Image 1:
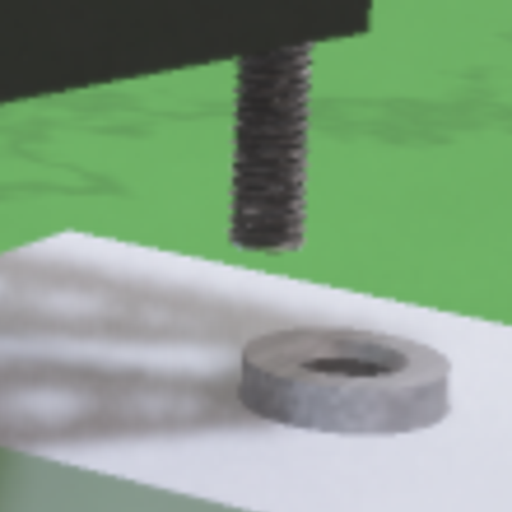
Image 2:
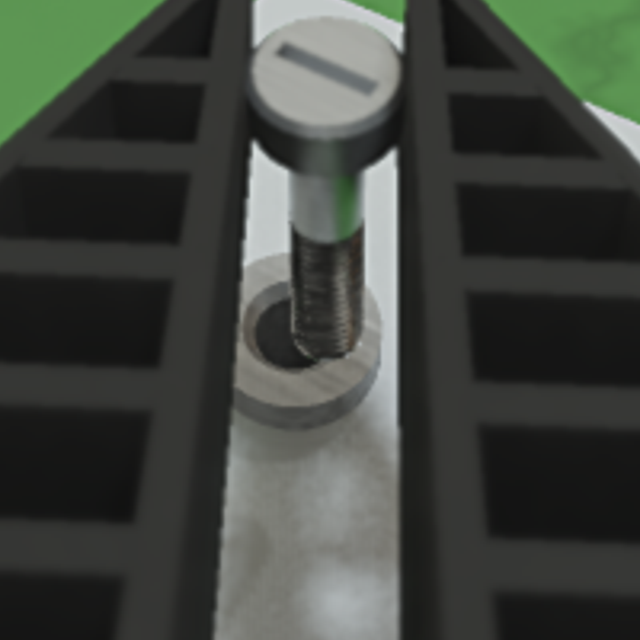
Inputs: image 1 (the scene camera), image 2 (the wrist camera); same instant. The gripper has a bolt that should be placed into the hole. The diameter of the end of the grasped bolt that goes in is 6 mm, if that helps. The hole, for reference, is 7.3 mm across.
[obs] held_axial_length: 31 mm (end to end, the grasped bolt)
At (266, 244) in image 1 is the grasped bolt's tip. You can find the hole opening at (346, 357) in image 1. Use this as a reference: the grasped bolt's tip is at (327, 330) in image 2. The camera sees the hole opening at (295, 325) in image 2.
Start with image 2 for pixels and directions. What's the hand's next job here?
Move the bolt 3 mm to the left and 7 mm away from the viewer. Then slide it straight in.
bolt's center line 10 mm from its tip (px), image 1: (271, 109)
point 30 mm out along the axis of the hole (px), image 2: (300, 87)
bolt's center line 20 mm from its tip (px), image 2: (326, 169)
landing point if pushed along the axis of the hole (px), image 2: (324, 394)
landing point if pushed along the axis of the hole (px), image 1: (258, 362)
